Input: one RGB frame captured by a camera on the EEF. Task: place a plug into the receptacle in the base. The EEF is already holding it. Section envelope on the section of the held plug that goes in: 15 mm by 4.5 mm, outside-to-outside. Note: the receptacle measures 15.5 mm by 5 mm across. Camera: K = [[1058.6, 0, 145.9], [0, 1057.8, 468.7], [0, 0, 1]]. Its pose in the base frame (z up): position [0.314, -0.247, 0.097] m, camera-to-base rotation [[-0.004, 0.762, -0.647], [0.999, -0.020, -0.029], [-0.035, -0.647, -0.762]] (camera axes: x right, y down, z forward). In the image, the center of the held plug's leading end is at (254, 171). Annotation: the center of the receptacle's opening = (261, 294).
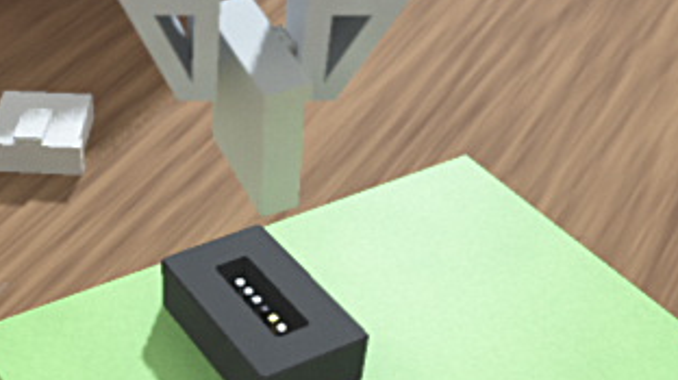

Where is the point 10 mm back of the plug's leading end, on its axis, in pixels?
(255, 94)
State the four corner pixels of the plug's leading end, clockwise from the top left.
(211, 137), (247, 127), (299, 208), (260, 219)
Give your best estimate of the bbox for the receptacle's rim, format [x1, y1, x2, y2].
[213, 254, 311, 338]
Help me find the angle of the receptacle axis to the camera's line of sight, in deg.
49.7
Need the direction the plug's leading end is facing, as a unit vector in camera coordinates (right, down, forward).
[0.07, 0.57, 0.82]
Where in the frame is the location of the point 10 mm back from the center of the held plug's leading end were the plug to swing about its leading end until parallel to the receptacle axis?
(258, 89)
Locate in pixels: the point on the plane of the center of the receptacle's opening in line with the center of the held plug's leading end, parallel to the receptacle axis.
(247, 298)
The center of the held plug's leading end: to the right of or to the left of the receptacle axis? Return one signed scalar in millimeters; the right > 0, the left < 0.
-1.6
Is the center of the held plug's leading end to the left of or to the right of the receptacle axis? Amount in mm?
1.6 mm left
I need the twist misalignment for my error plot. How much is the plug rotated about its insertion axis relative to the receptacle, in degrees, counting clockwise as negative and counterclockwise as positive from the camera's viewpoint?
-8.9°
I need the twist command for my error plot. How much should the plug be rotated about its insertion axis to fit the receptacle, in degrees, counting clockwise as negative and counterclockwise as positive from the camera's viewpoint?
8.9°
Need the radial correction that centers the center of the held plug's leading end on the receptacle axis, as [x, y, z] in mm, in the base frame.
[-0.7, 1.7, 0.0]
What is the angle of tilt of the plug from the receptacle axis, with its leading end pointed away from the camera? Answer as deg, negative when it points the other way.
5.6
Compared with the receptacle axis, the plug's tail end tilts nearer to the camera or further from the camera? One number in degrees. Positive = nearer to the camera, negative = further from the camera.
5.6
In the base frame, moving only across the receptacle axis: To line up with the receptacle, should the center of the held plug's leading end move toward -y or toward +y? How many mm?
1.7 mm +y
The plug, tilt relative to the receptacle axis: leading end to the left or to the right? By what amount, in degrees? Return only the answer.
1.5° right
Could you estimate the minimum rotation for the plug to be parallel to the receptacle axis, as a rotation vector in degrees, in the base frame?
[-2, -5, 0]
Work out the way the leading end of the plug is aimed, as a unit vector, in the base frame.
[-0.09, 0.03, -0.99]
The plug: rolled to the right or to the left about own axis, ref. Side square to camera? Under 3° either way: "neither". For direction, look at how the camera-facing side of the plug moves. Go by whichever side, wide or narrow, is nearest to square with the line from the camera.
Right
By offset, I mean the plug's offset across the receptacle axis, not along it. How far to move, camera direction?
0.9 mm away from the camera.
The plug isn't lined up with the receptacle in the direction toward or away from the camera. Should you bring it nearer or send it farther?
Farther
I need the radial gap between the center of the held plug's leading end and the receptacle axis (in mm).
1.8
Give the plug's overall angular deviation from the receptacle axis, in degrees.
5.8
